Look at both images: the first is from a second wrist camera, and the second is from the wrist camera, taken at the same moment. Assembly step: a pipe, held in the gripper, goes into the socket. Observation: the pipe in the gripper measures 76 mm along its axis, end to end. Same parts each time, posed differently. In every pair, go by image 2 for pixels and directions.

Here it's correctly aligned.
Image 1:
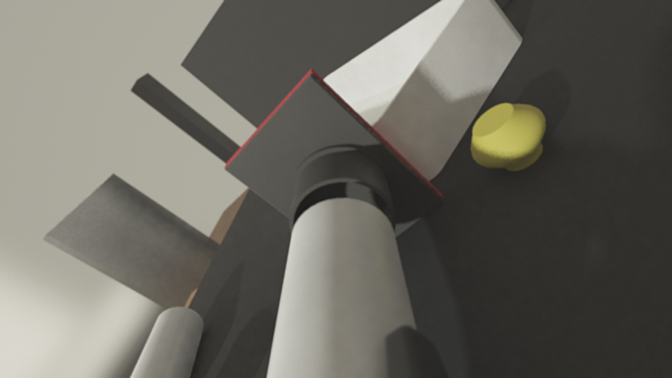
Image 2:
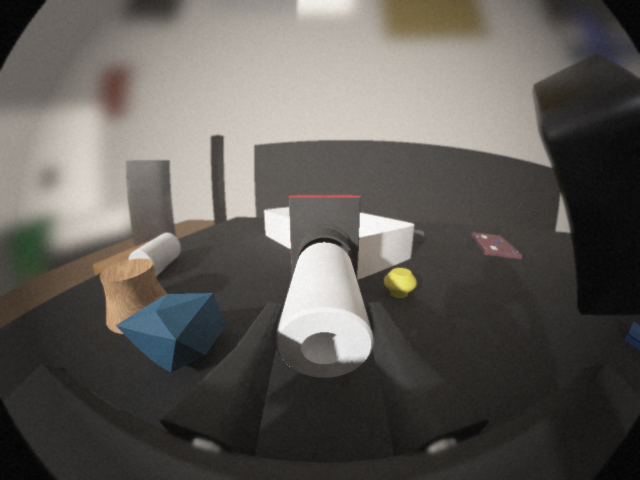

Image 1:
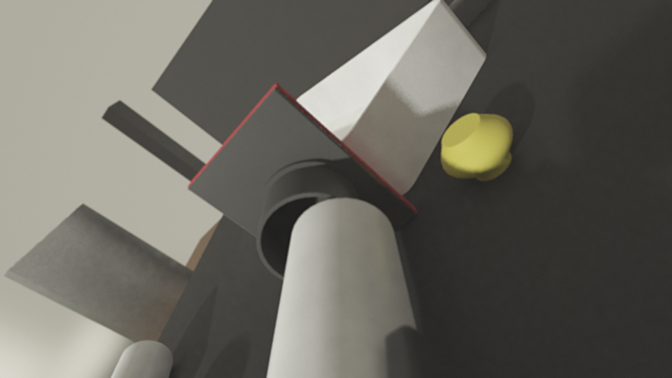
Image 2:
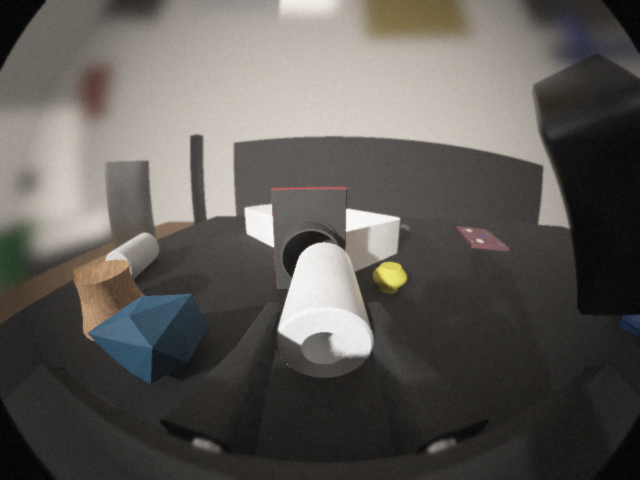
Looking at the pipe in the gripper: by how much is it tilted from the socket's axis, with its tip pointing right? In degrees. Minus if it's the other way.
5

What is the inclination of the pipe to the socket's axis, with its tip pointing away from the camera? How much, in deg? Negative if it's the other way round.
1

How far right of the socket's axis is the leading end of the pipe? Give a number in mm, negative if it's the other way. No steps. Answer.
7.7

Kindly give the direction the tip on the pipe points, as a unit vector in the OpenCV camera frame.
[0.00, -0.25, 0.97]

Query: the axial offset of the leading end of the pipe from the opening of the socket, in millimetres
2.7

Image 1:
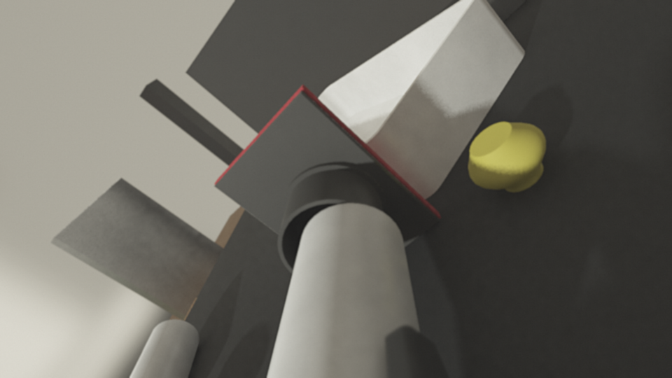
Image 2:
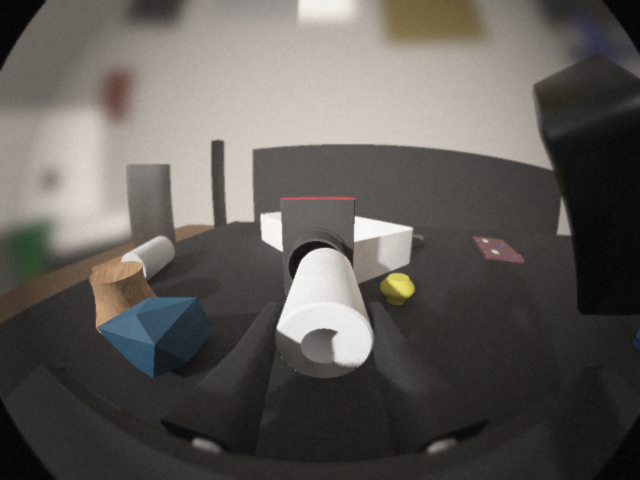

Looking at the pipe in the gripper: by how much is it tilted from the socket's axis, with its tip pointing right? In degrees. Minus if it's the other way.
0

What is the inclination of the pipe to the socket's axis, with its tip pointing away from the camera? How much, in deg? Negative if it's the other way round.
3

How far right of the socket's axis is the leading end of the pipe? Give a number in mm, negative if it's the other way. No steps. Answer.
6.2

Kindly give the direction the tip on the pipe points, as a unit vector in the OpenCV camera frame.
[0.01, -0.18, 0.98]

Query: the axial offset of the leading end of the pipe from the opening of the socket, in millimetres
2.3

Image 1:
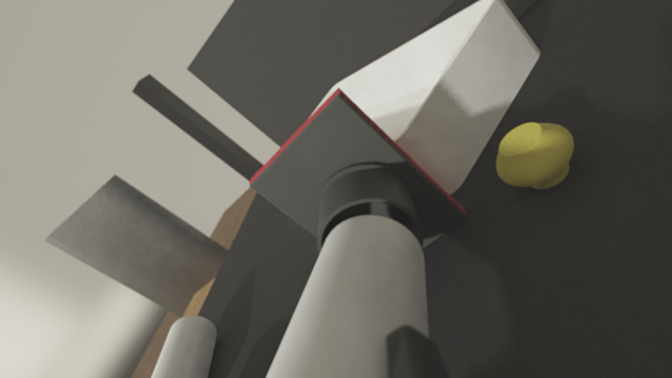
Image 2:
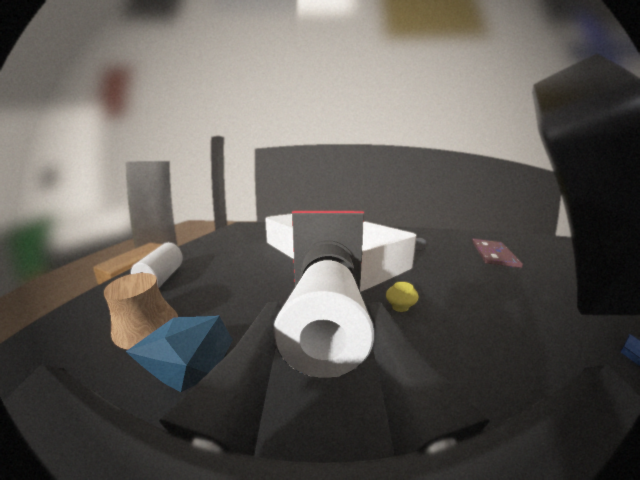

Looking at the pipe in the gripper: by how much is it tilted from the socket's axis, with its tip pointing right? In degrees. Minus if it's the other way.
2

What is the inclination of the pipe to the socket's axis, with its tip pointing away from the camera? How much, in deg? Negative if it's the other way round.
13

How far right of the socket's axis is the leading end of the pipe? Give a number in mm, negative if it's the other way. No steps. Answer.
-0.2

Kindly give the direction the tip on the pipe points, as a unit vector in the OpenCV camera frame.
[0.04, -0.03, 1.00]

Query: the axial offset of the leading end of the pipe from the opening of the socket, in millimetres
9.7
